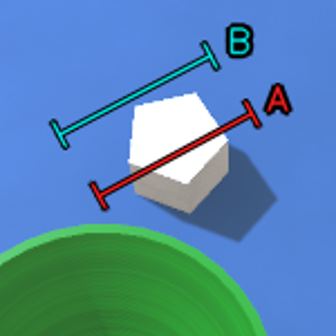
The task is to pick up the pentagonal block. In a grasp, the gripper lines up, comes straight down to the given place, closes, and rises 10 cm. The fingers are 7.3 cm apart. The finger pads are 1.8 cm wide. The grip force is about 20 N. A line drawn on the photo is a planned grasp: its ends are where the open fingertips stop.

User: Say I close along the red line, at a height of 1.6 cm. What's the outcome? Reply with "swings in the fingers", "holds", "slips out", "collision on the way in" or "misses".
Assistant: holds
